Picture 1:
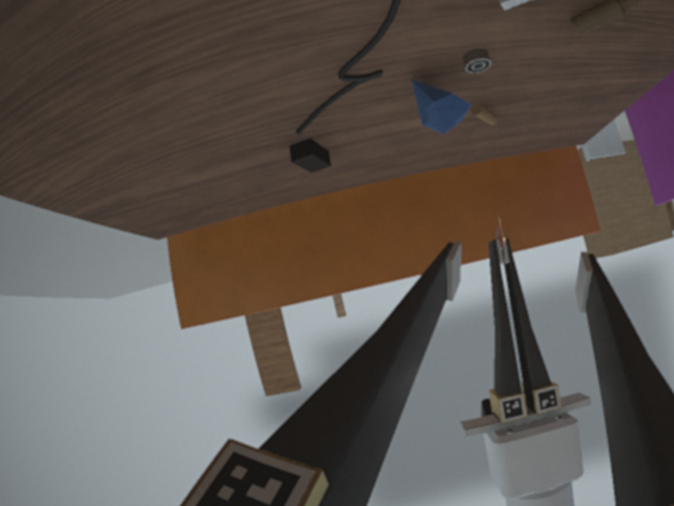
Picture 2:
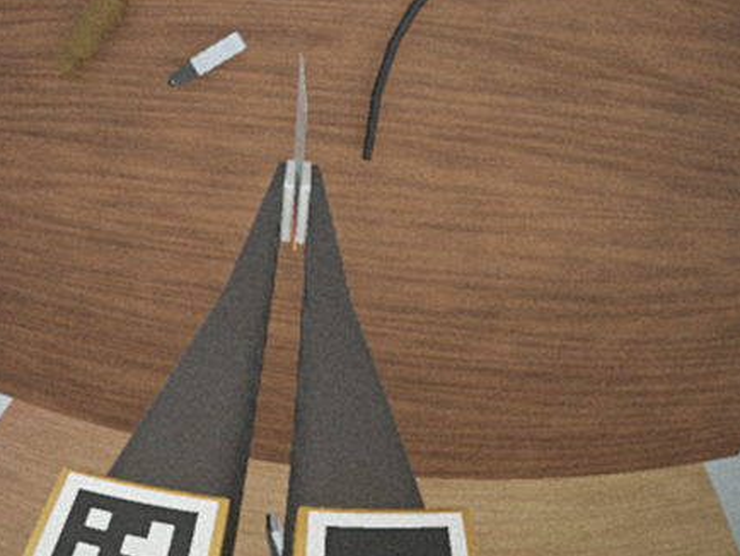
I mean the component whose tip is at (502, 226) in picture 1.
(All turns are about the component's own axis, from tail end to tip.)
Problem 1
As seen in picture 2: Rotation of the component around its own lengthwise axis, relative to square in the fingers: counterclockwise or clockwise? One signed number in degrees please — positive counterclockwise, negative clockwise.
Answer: 6
